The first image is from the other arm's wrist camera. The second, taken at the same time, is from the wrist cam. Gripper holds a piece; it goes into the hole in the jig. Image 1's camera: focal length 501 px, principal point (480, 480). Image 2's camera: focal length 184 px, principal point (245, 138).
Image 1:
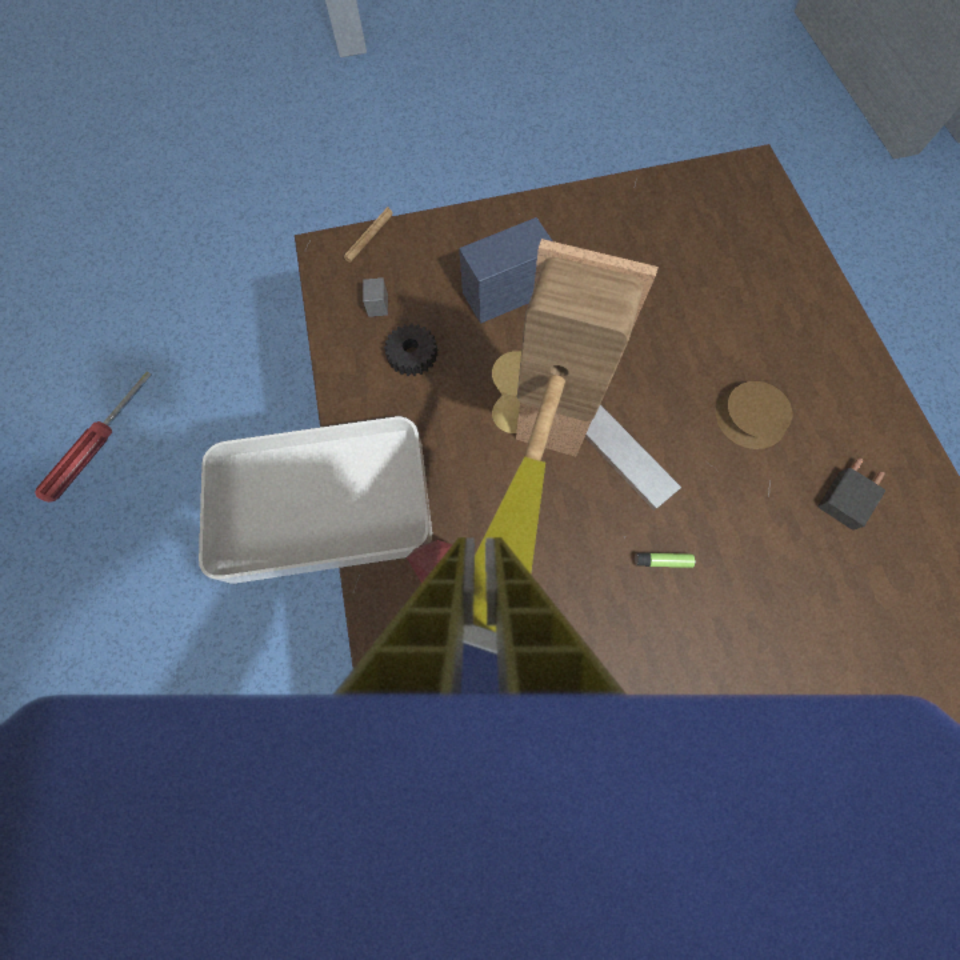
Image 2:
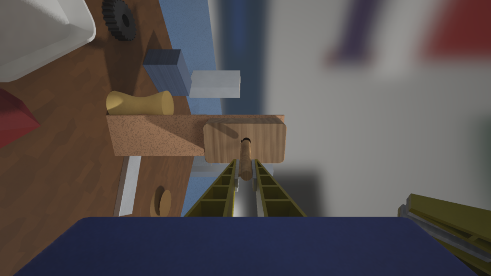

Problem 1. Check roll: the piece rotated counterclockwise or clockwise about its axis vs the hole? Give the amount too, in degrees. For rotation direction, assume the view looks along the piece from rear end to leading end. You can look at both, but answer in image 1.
0°
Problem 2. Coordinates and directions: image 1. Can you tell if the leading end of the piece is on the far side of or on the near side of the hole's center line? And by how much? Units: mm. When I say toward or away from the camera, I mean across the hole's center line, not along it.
0.0 mm
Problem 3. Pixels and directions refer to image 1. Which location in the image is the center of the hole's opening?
(559, 371)
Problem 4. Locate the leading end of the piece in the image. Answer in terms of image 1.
(557, 379)
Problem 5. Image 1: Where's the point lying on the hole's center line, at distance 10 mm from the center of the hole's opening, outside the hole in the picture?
(554, 387)
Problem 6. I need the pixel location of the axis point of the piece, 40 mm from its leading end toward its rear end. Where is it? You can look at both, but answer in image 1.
(535, 447)
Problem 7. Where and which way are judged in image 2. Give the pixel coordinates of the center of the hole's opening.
(246, 141)
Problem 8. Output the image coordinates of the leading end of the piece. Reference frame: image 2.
(246, 143)
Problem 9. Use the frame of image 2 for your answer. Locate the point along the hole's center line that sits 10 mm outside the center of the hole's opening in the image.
(246, 144)
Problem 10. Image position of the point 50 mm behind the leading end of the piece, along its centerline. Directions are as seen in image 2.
(246, 162)
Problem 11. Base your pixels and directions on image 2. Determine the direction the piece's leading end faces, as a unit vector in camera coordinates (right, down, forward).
[0.00, -0.29, 0.96]
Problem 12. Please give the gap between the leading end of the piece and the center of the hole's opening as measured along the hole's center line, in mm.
4.9 mm
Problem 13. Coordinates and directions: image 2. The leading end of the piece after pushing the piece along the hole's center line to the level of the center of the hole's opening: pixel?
(246, 142)
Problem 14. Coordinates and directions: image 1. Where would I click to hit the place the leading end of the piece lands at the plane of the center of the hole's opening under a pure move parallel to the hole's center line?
(559, 371)
